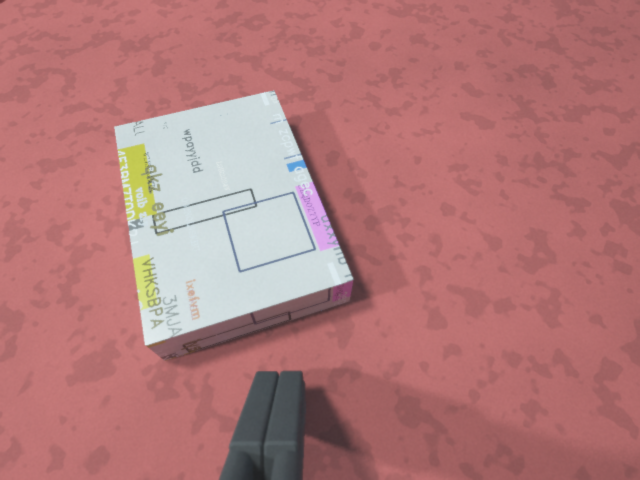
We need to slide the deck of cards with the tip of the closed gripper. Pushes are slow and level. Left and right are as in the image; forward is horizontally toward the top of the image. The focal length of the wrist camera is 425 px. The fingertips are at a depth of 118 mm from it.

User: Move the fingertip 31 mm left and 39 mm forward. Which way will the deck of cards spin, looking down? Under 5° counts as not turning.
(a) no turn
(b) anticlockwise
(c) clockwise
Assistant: c
